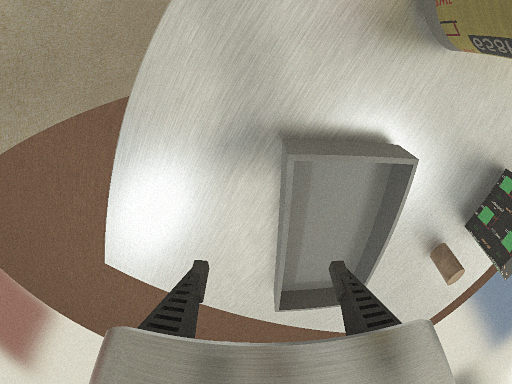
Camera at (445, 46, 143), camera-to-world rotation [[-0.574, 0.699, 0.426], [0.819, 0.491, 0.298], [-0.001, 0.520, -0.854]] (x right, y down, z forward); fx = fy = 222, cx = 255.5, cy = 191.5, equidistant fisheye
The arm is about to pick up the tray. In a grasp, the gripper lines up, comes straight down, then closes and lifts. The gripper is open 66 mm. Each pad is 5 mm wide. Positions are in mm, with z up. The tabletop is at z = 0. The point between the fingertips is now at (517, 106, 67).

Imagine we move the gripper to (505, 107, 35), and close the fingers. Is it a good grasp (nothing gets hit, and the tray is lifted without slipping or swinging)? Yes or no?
No
